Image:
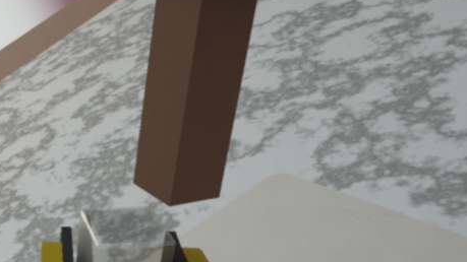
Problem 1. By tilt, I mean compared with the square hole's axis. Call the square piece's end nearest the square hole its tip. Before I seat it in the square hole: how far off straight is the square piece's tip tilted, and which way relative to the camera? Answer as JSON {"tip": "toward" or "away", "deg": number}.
{"tip": "toward", "deg": 3}

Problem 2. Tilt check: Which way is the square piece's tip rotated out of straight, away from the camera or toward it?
The tip is rotated 3° toward the camera.

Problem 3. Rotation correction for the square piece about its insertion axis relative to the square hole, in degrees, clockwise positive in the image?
+16

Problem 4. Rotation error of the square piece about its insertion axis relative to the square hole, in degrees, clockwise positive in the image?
-16

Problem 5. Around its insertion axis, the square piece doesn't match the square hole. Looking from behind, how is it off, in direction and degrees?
Counter-clockwise by 16°

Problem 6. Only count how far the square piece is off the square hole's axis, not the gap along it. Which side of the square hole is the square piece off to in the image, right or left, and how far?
Right, 8.3 mm

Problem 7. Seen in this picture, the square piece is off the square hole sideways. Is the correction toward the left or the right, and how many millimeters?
Toward the left, 8.3 mm

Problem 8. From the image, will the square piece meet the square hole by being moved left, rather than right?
Yes
